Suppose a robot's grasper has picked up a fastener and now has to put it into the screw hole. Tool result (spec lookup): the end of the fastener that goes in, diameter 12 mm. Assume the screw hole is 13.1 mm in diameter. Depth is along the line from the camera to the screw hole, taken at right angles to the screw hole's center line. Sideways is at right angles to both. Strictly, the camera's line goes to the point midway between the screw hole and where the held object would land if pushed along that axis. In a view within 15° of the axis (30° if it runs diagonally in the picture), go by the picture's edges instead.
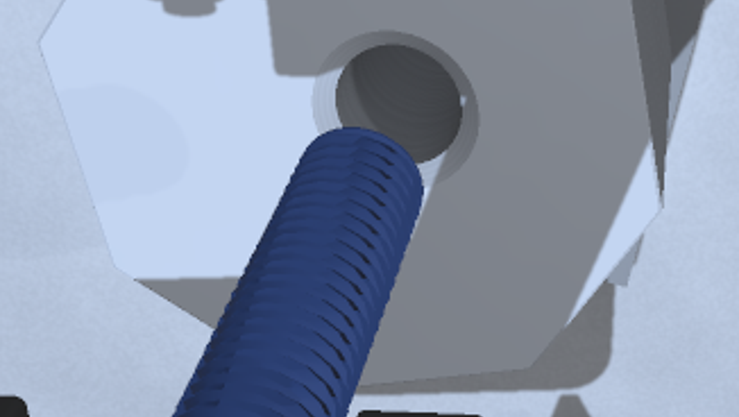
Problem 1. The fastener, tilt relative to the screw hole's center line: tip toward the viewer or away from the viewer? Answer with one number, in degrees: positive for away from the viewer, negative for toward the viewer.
-8
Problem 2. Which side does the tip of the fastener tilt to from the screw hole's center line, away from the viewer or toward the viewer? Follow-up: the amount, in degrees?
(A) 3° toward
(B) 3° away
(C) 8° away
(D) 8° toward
D
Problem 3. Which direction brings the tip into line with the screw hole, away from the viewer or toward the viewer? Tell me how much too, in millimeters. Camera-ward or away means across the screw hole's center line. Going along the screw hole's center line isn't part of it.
0.4 mm away
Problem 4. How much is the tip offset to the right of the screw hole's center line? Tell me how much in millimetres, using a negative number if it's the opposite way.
-0.2
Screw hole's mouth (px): (396, 112)
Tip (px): (362, 180)
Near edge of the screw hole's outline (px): (420, 58)
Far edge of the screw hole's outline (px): (372, 164)
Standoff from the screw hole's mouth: 20.2 mm
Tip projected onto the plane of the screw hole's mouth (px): (395, 108)
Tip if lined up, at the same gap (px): (363, 185)
